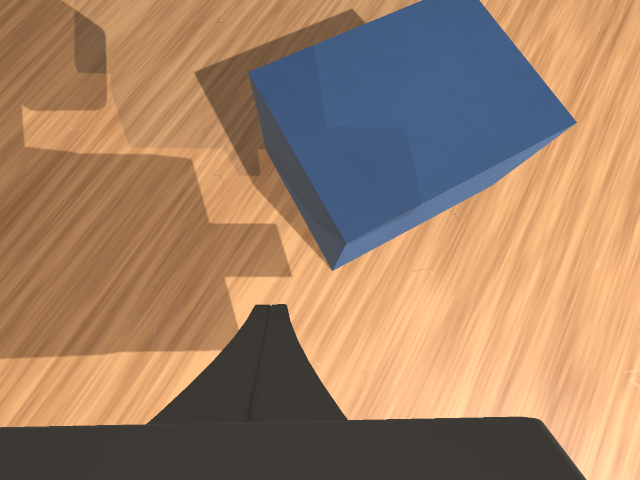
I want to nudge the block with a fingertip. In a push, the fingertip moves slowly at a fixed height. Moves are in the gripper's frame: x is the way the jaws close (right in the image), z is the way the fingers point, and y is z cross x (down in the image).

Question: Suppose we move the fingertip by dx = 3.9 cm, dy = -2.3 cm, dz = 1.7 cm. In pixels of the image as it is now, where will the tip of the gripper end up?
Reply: (396, 222)

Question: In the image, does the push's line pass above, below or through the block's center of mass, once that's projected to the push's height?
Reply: Below it

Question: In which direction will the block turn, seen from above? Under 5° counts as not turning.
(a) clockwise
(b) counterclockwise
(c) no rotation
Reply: b

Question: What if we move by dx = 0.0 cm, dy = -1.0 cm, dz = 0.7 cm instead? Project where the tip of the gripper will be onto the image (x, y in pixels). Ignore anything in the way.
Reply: (272, 275)

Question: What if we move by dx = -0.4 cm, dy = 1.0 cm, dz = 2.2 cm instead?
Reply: (266, 303)
